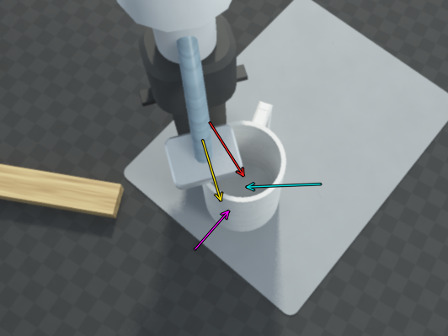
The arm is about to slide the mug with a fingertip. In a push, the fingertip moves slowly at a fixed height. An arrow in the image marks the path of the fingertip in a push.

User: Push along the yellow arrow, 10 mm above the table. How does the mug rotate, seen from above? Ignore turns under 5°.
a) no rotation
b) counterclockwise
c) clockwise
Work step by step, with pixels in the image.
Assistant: The push goes from (202, 140) to (220, 200).
In the image, it goes mostly down.
The center of mass is at (244, 175). Projected to the push's height, it's at (244, 186).
The push's line passes left of the center of mass.
Pushing down, left of the center of mass, turns it counterclockwise.
Answer: b
